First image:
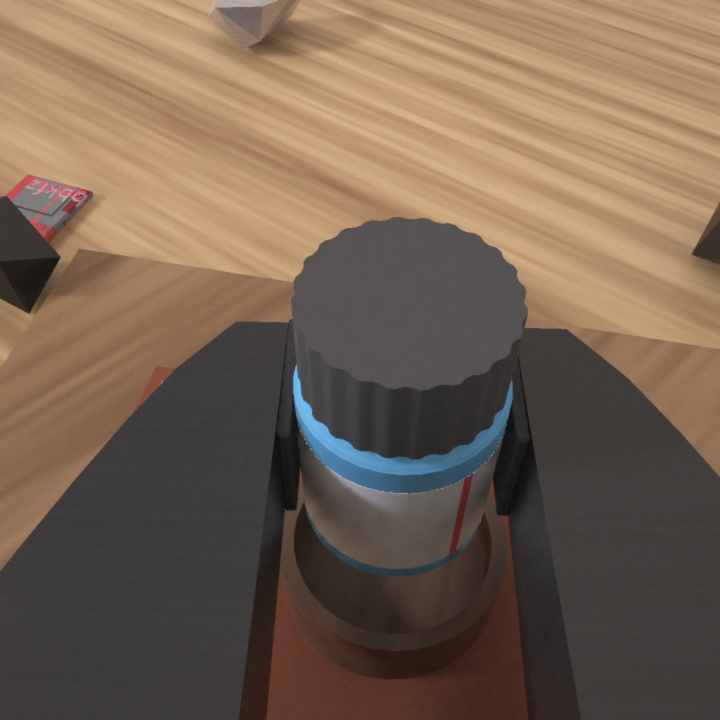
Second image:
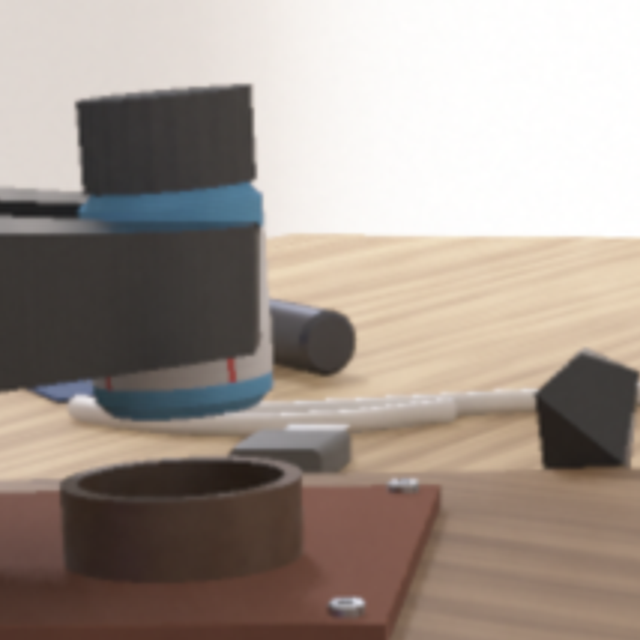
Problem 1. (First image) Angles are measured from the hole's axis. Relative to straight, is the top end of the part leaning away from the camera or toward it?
It leans 2 degrees toward the camera.
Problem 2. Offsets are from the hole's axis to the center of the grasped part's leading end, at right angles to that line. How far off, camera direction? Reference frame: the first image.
1 mm too far from the camera.
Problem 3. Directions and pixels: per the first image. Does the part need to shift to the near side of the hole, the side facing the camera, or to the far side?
near
